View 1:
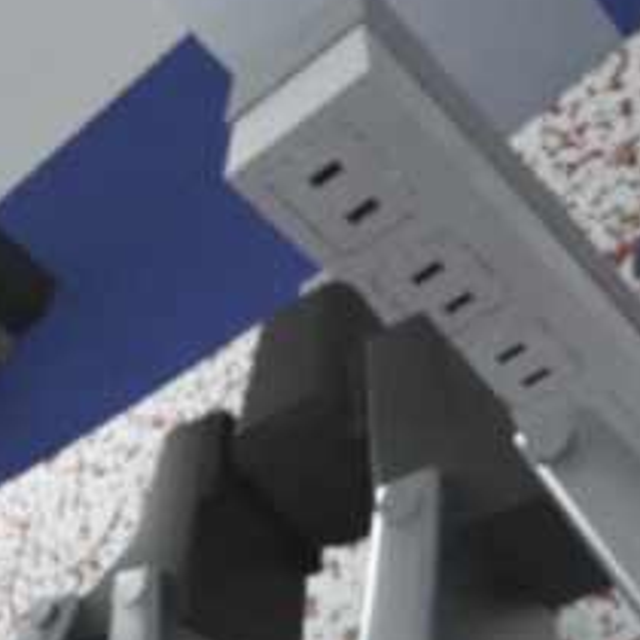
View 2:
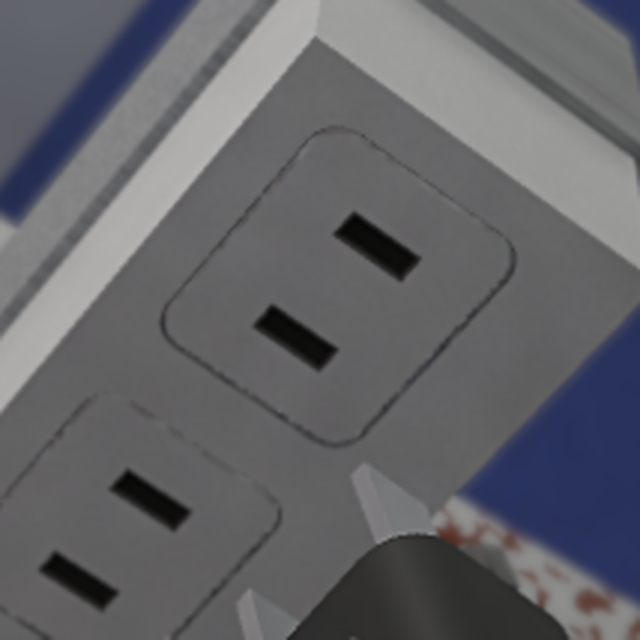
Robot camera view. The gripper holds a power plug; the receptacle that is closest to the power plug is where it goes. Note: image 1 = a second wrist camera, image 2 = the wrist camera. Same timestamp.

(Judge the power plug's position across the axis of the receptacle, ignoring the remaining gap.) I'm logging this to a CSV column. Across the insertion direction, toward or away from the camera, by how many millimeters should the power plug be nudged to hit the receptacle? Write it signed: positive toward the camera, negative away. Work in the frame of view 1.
-2
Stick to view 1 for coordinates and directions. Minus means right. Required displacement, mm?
-2 mm
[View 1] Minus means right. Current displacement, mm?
2 mm
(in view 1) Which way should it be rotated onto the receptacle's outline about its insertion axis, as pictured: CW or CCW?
CCW
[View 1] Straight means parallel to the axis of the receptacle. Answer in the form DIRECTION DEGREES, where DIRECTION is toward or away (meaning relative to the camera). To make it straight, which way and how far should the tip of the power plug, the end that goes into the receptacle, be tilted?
toward 15
